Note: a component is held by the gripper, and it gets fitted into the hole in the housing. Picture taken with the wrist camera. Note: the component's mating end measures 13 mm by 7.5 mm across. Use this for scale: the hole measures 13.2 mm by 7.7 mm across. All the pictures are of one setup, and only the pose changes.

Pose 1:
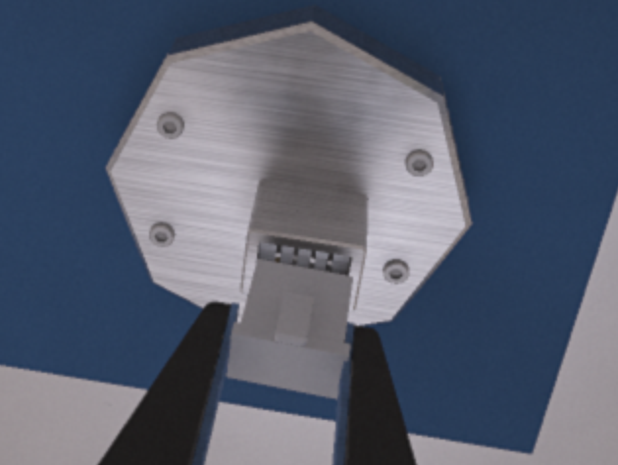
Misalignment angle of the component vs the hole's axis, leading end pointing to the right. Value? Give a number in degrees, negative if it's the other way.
3
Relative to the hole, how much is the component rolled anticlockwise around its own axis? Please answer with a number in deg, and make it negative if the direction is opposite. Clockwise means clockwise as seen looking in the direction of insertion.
0
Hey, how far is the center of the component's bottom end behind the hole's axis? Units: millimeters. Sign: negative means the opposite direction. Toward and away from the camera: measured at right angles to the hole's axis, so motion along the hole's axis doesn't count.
-2
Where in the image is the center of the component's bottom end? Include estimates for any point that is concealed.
[302, 286]
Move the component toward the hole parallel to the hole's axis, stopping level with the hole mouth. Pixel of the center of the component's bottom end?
[305, 263]
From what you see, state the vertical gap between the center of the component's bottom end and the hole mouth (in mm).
6 mm

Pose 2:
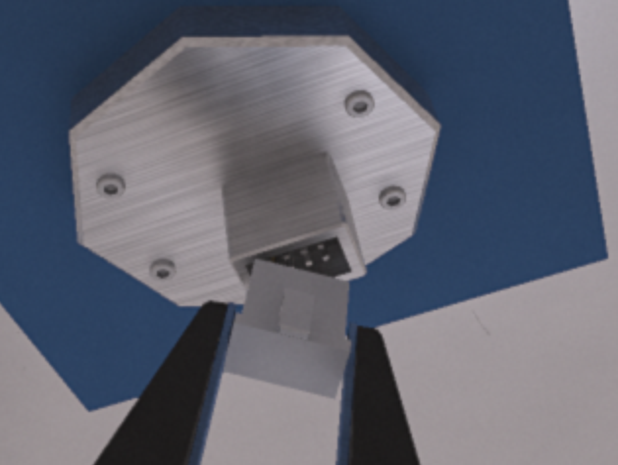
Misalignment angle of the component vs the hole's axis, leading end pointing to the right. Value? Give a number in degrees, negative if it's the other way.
11
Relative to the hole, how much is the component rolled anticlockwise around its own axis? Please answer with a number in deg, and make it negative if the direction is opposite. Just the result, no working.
-30
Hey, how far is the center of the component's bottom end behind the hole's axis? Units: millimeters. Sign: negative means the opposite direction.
1
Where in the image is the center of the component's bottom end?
[296, 290]
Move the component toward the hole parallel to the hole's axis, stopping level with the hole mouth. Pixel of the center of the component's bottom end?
[293, 275]
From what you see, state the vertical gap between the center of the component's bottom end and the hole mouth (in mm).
3 mm

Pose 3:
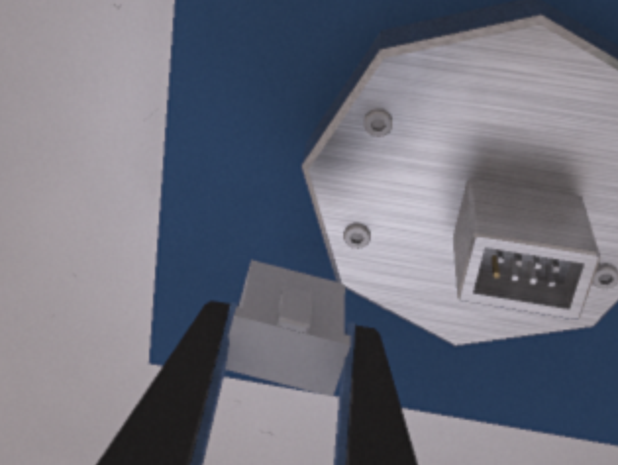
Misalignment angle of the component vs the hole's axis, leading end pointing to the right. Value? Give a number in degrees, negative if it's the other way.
-2
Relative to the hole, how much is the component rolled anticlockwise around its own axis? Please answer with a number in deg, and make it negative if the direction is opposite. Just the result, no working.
-7
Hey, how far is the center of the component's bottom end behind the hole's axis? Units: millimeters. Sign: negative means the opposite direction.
0
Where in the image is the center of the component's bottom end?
[291, 294]
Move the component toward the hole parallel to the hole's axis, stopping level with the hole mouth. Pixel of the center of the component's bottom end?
[294, 277]
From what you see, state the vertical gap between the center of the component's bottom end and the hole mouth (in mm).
4 mm

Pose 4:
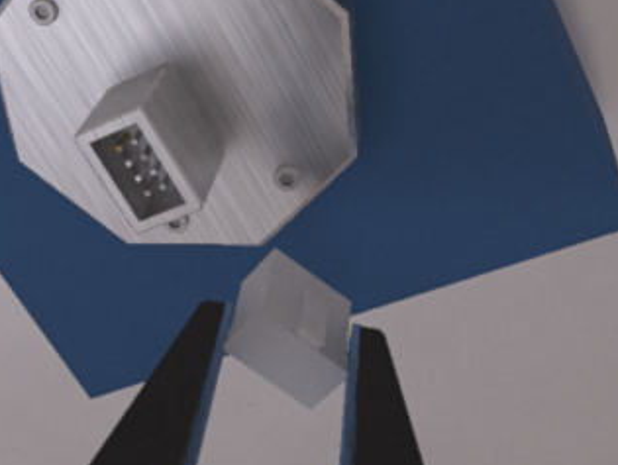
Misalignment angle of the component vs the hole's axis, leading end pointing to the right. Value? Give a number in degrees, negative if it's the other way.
-2
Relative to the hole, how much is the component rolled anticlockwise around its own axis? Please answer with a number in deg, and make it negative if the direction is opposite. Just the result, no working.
24
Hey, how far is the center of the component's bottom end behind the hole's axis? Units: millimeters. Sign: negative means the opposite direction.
8
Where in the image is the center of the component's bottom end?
[296, 290]
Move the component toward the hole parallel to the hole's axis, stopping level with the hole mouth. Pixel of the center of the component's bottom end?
[297, 285]
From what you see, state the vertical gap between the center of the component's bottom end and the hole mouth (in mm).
1 mm

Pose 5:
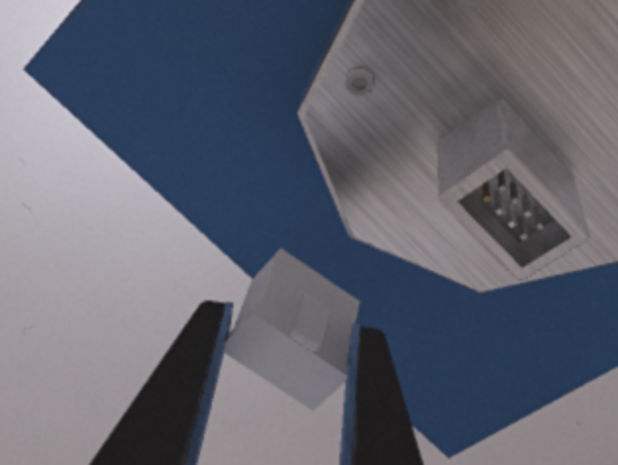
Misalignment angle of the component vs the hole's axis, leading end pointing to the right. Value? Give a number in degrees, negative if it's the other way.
5
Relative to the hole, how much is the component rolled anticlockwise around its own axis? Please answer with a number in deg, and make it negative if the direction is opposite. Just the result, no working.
12
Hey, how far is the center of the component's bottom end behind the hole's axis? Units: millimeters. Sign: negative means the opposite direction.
12
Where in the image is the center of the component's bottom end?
[305, 289]
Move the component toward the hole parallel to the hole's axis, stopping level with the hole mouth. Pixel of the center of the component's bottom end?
[305, 285]
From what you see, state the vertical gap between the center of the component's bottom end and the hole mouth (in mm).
1 mm

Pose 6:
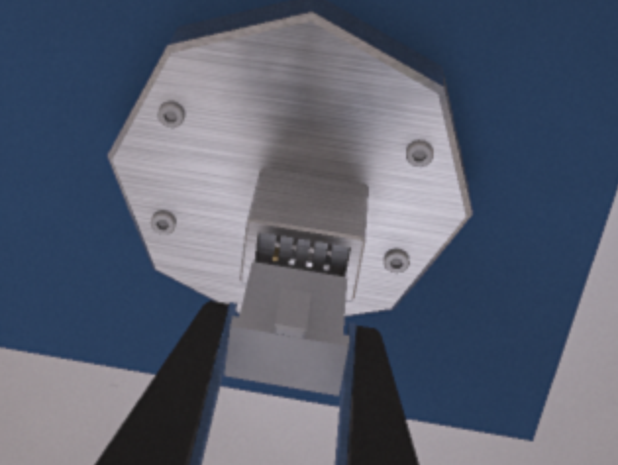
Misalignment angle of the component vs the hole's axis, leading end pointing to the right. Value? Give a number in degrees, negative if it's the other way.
0
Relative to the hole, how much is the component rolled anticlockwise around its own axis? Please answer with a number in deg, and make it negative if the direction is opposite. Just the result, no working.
0
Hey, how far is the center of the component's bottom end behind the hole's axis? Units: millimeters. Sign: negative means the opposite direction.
0
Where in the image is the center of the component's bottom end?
[296, 290]
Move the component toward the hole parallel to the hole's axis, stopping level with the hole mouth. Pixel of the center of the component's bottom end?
[300, 262]
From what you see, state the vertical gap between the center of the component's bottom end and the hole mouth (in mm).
7 mm

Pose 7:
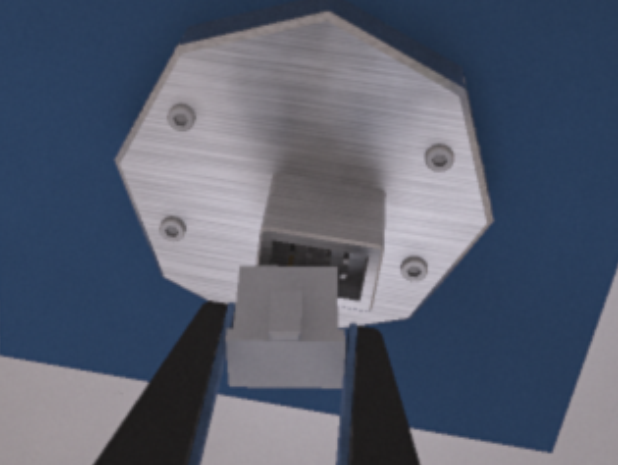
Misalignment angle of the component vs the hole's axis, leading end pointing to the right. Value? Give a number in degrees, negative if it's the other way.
-5
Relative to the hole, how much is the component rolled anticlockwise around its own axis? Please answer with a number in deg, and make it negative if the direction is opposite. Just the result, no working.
8
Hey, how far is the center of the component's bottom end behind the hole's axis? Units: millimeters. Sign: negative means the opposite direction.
2
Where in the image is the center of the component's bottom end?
[288, 286]
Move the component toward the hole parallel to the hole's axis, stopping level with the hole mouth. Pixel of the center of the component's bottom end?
[290, 277]
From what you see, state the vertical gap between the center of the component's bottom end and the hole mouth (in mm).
2 mm
